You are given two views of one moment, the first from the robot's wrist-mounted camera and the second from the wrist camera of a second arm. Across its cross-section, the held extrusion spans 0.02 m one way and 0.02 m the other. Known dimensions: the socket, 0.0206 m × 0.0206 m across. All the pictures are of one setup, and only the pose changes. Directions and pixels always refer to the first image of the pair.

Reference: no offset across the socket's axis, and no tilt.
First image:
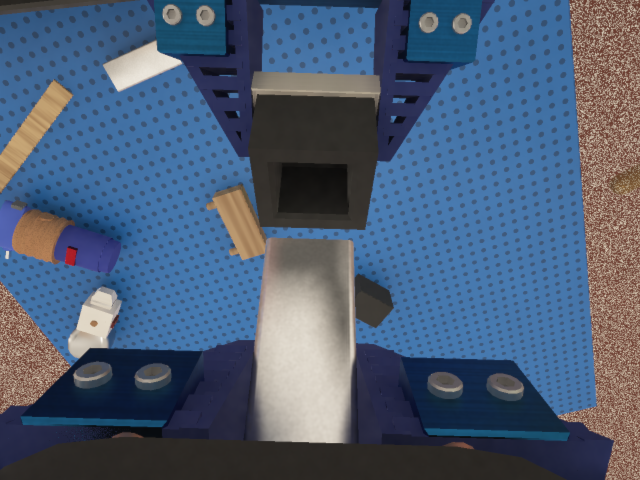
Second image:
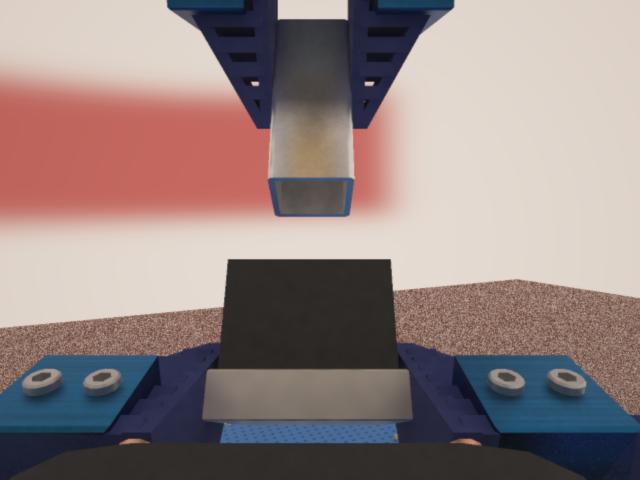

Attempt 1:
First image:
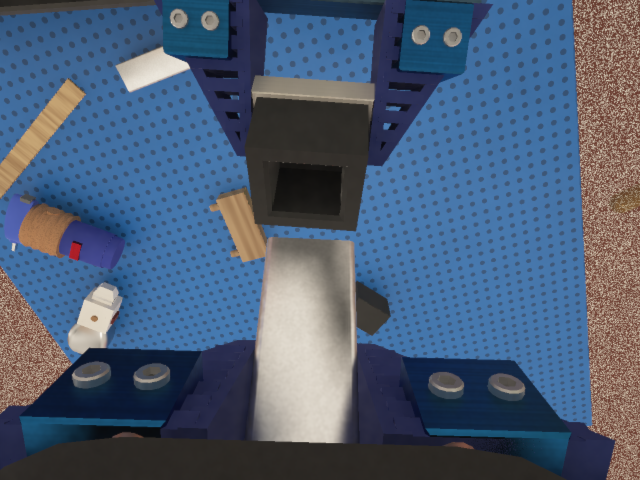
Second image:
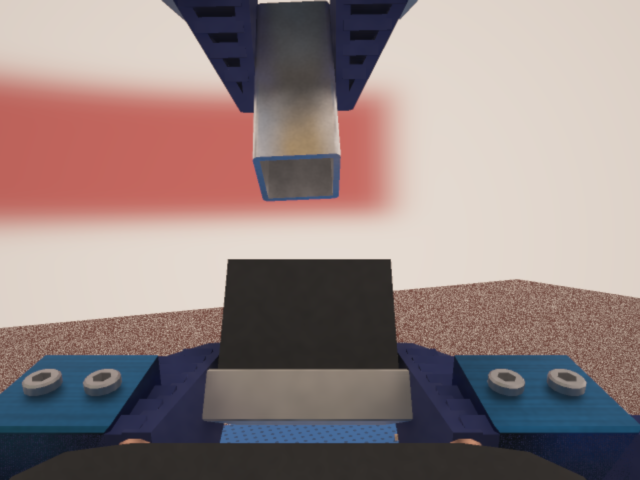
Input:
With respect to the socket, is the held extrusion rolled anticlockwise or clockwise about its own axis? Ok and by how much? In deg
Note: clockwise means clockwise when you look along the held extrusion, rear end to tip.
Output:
Clockwise, 0.8°
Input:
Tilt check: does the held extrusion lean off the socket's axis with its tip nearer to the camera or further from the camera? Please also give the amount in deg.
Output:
Nearer, 1.0°
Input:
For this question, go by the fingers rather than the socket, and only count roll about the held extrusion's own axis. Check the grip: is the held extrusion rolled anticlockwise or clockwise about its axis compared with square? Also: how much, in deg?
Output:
Clockwise, 1.7°
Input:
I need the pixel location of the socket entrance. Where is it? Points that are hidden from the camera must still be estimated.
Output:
[305, 193]
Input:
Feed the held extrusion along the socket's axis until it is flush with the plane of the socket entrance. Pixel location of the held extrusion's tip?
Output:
[317, 185]
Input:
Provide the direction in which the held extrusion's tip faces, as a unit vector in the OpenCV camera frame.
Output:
[0.02, -0.82, 0.58]

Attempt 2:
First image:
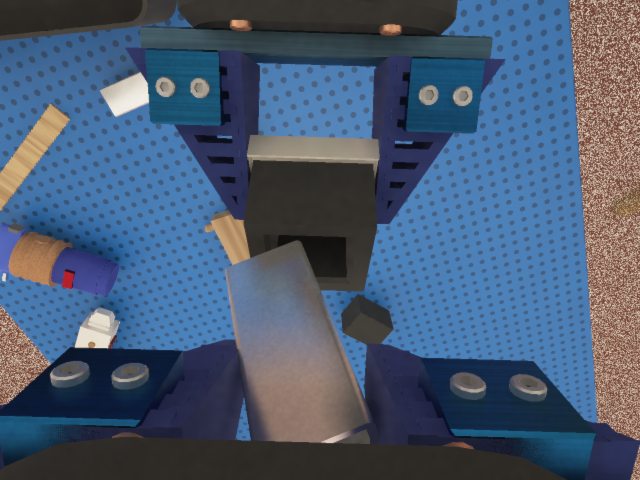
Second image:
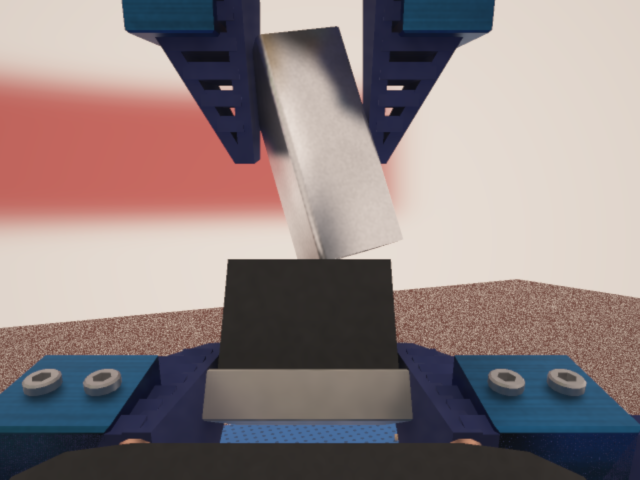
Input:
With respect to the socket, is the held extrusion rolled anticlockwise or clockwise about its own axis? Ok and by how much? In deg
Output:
Anticlockwise, 14.0°
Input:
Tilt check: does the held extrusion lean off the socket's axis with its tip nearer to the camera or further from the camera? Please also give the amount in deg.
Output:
Further, 20.7°
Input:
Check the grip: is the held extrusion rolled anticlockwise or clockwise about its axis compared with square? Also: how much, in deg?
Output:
Anticlockwise, 16.8°
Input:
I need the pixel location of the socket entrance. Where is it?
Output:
[310, 261]
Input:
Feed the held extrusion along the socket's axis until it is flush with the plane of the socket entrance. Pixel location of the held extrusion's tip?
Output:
[276, 259]
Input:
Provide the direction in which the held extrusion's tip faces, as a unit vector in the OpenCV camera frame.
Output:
[-0.26, -0.56, 0.78]

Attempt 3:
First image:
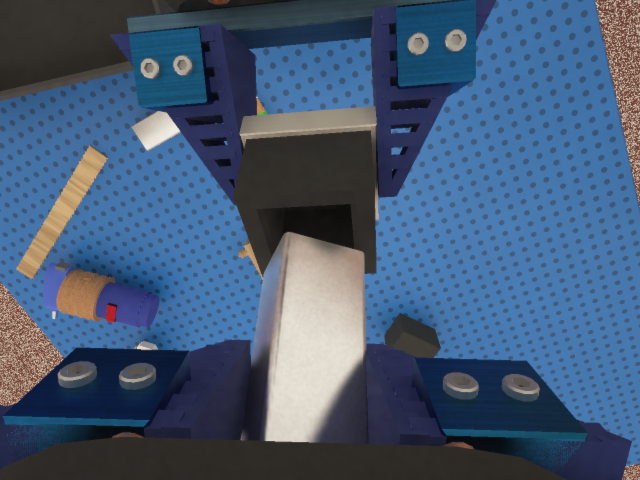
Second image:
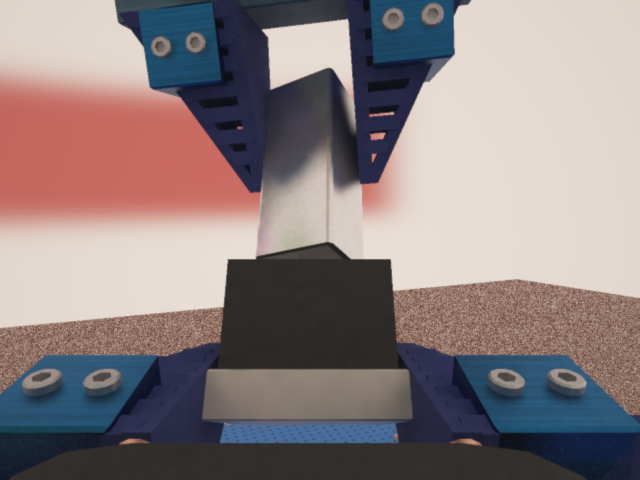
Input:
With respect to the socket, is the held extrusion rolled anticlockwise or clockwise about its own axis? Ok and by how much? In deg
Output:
Clockwise, 27.2°
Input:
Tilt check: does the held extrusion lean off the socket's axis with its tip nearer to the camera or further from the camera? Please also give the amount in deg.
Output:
Nearer, 1.7°
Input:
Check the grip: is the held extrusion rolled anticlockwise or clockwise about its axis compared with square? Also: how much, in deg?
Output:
Clockwise, 19.6°
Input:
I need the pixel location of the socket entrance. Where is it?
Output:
[311, 238]
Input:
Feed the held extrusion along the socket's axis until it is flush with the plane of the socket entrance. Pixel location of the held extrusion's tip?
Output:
[313, 246]
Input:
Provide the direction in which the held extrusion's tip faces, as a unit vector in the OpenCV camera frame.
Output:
[0.04, -0.79, 0.62]

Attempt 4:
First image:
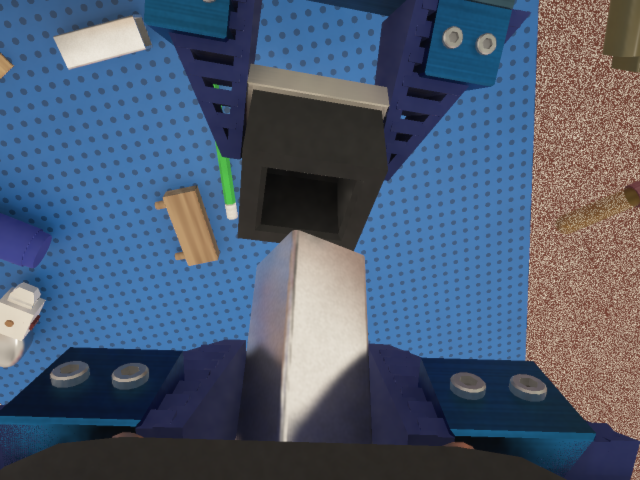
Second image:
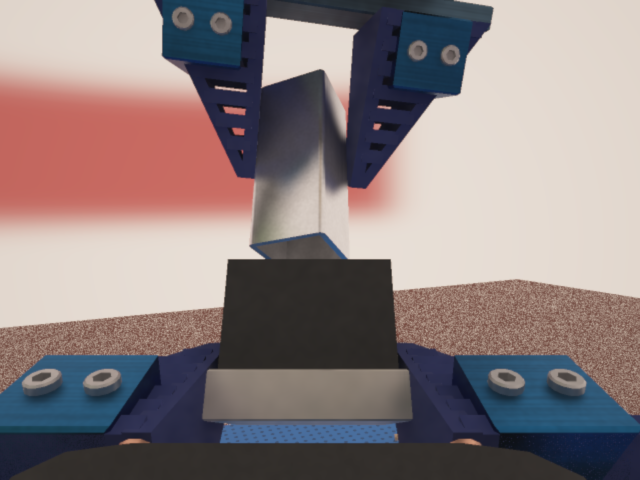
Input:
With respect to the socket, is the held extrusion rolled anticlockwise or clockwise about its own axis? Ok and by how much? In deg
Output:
Clockwise, 22.0°
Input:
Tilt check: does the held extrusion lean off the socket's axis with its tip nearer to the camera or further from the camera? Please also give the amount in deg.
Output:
Nearer, 1.6°
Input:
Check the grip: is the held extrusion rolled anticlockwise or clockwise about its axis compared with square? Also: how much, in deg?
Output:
Clockwise, 31.3°
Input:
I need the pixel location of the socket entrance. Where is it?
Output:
[305, 207]
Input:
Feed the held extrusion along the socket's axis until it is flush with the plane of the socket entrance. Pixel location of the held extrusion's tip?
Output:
[310, 228]
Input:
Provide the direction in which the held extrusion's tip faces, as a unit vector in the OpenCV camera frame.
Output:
[0.02, -0.82, 0.58]
